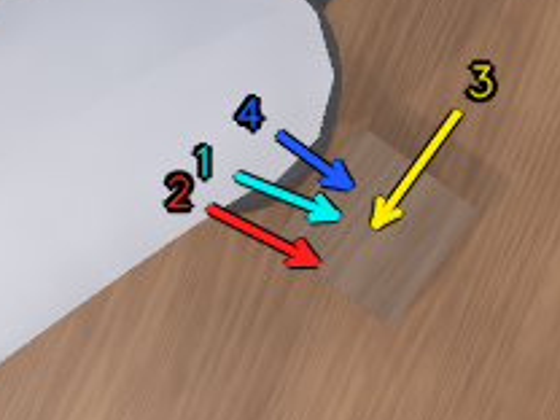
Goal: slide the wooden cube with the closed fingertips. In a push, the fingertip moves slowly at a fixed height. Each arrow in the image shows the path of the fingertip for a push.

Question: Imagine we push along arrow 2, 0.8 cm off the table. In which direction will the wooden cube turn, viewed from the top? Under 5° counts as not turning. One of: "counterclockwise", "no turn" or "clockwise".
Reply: counterclockwise
